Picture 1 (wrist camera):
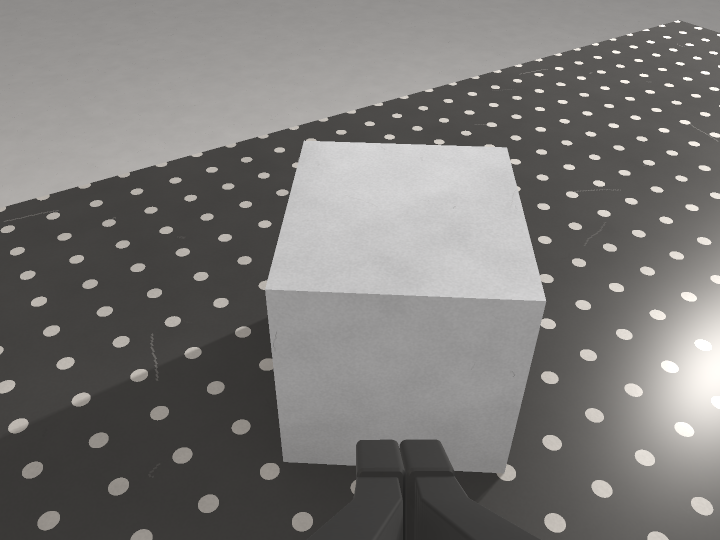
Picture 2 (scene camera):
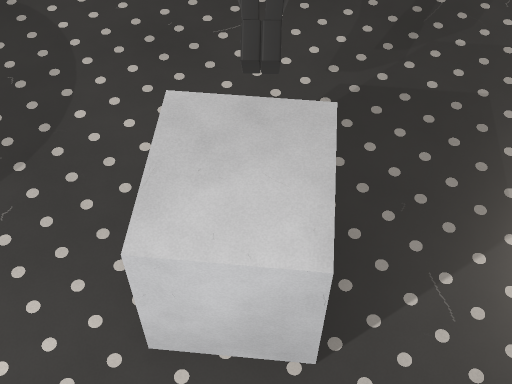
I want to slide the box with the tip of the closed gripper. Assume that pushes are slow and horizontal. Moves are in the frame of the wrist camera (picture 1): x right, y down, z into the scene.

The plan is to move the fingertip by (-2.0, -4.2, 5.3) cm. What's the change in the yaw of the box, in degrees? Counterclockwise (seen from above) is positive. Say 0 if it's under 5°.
-21

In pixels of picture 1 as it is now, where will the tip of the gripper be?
(320, 290)

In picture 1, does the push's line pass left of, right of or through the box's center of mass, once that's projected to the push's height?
Left of it
